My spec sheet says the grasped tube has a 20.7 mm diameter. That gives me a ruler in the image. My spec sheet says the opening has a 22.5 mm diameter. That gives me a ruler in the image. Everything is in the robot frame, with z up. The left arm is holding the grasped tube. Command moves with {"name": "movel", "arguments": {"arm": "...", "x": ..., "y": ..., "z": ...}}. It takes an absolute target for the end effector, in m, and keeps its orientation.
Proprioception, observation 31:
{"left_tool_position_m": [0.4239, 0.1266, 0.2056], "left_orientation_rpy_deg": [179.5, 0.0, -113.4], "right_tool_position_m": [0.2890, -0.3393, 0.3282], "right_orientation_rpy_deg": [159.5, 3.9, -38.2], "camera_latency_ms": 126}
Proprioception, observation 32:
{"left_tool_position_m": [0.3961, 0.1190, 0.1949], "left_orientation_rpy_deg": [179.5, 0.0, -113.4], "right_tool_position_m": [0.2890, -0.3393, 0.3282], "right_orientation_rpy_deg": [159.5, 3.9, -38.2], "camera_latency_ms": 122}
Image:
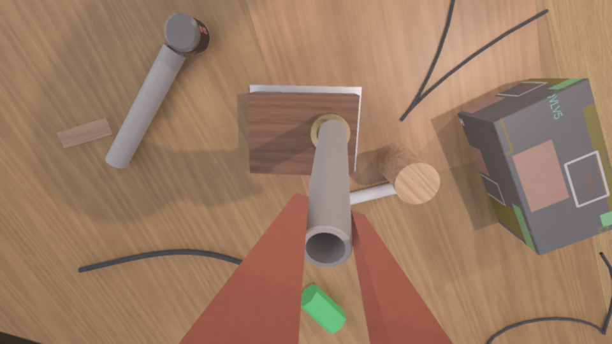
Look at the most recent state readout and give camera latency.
122 ms
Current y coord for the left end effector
0.1190 m
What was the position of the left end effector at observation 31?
[0.4239, 0.1266, 0.2056]
